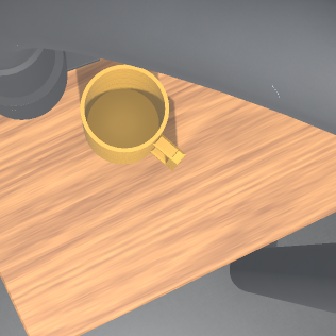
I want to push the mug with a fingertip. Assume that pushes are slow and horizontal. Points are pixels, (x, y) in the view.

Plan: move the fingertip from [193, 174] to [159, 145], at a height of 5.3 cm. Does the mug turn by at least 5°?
No
